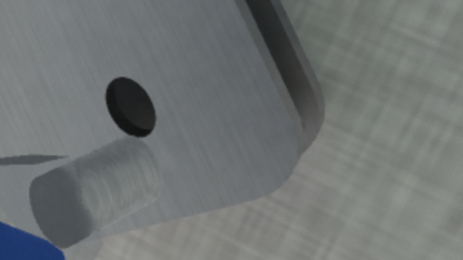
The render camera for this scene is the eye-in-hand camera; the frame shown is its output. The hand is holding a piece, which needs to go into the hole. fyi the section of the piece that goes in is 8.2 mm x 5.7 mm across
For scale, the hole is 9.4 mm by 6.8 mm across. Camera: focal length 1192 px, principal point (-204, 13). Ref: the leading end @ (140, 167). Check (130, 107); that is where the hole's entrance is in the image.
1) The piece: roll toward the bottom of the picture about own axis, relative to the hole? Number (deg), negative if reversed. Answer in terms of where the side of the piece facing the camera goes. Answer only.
0
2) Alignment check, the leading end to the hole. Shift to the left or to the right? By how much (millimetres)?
Left, 11.7 mm
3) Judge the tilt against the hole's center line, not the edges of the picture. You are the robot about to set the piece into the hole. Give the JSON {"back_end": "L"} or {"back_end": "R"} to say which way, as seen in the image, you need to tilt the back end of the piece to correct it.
{"back_end": "R"}
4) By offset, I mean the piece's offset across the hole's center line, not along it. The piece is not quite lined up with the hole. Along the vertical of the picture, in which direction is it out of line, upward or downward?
Upward
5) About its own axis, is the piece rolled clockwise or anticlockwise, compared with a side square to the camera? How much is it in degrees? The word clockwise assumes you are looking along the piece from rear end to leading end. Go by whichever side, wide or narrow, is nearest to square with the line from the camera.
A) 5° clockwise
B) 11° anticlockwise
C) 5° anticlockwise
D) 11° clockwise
D
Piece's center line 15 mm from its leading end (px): (55, 210)
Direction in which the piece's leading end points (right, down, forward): [0.78, -0.24, 0.57]
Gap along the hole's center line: 30.7 mm
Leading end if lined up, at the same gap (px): (42, 188)
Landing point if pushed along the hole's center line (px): (218, 85)
